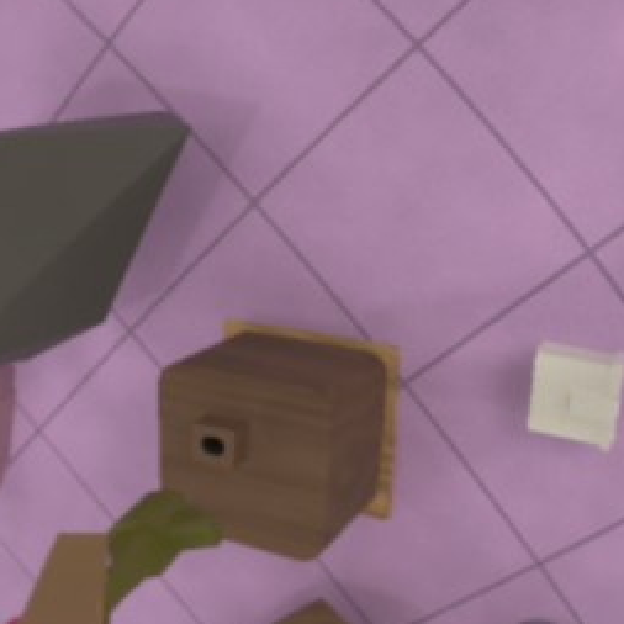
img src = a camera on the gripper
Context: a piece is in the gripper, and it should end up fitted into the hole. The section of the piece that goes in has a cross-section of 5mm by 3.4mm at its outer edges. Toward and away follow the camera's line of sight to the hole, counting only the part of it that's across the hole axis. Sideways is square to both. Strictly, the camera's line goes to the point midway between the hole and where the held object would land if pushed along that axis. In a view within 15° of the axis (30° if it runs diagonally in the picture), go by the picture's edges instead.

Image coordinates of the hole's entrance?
[212, 445]
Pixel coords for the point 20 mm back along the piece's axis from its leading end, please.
[135, 552]
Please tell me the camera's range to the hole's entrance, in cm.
19.0 cm
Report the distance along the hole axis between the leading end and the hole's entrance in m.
0.0269 m
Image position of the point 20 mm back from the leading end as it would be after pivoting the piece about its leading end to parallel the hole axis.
[116, 548]
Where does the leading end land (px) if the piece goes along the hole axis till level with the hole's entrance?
[250, 454]
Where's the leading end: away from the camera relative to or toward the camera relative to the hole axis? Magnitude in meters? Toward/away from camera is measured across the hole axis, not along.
0.0069 m toward
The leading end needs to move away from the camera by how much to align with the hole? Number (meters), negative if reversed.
0.0069
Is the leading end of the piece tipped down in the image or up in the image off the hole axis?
up
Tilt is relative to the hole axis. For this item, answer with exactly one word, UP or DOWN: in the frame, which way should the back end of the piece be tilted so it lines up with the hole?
UP
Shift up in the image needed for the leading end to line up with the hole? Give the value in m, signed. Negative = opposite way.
0.0059
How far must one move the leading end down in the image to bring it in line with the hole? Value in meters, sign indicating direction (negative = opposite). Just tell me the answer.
-0.0059
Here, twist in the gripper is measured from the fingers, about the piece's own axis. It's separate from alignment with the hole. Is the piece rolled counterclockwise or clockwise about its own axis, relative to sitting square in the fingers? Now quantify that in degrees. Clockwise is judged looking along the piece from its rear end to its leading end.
Unclear from this view: probably between 14° counterclockwise and 44° counterclockwise. I'd look again from closer, or from another side.
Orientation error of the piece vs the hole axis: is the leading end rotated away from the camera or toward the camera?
away
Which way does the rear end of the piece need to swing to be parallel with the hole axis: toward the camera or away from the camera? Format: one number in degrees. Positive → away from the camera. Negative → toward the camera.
8
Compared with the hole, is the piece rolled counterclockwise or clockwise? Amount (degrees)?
Hard to tell from this view: somewhere between 5° counterclockwise and 36° counterclockwise. I'd look again from closer, or from another side.
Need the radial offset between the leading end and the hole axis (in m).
0.0091
